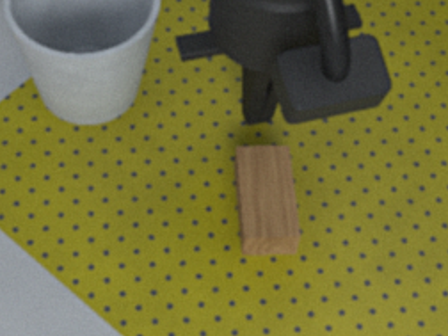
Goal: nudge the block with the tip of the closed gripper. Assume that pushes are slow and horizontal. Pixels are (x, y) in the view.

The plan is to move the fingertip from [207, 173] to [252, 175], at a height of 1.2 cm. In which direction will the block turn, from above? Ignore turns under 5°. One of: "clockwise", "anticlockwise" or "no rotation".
clockwise
